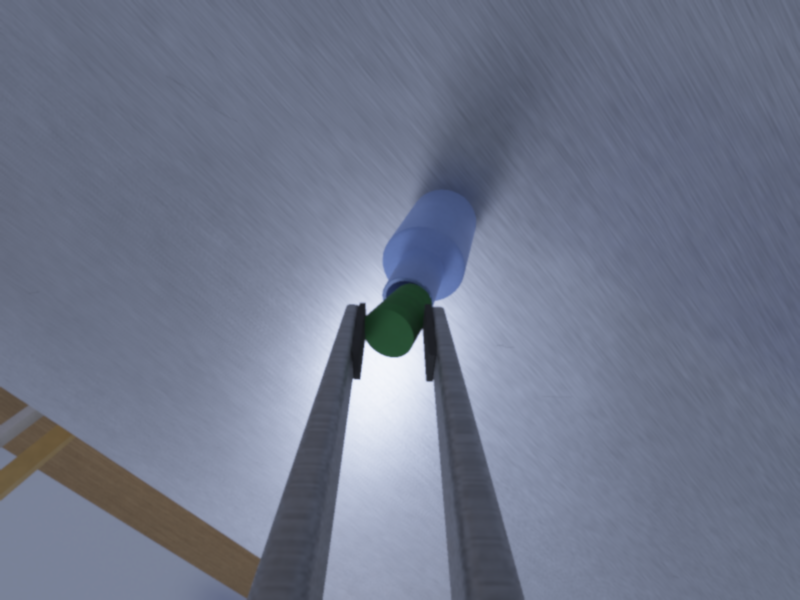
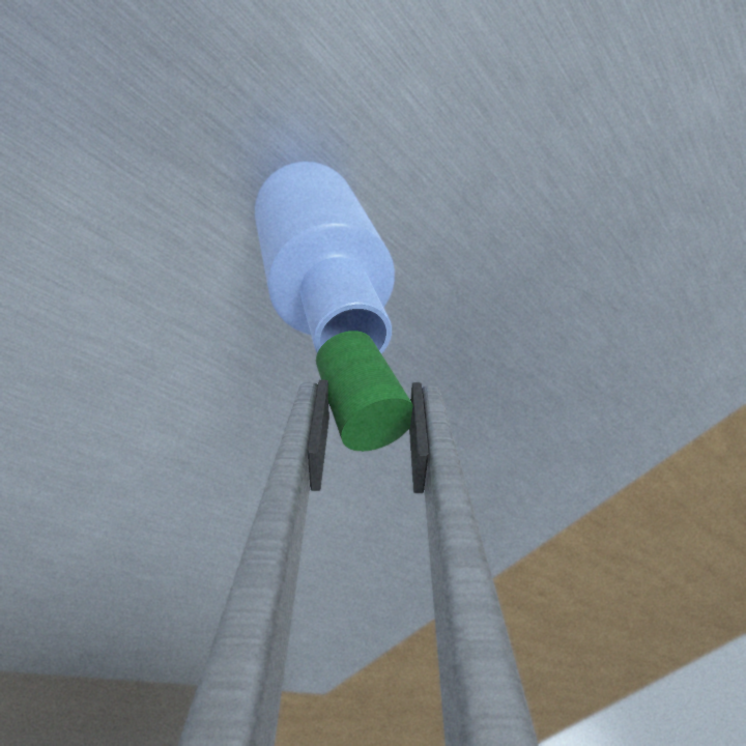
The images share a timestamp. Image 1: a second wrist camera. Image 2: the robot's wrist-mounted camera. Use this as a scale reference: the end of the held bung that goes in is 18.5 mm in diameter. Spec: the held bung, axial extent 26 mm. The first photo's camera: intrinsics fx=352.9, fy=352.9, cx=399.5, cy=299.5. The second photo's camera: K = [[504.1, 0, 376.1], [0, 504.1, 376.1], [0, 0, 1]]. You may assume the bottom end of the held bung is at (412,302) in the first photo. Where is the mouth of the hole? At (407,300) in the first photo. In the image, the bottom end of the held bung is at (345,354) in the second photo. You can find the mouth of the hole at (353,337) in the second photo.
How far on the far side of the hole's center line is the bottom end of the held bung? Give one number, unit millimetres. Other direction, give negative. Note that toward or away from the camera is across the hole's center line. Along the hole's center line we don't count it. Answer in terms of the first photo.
-3

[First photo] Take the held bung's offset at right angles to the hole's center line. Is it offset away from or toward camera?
Toward

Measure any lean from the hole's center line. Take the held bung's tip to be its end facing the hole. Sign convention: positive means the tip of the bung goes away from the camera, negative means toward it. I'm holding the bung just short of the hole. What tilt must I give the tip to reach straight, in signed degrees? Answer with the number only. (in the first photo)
-5

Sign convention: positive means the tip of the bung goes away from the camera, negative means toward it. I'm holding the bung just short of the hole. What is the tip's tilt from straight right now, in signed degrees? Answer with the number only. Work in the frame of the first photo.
5

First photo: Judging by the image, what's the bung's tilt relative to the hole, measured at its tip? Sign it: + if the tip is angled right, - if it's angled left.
8°

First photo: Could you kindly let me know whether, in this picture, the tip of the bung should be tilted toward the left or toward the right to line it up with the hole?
The tip should be tilted toward the left.
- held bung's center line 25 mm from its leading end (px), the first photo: (388,332)
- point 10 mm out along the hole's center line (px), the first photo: (401,313)
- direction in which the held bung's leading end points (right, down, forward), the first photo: [0.37, -0.41, 0.83]
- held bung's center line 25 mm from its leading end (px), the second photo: (377,422)
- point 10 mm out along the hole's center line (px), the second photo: (361,359)
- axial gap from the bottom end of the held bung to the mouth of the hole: 4 mm
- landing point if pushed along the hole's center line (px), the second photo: (342,345)
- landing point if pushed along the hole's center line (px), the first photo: (415,297)

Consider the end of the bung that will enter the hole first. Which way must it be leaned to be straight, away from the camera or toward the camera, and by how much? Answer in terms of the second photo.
Away from the camera, 9°

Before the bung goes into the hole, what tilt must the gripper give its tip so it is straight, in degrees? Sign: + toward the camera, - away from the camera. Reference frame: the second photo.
-9°
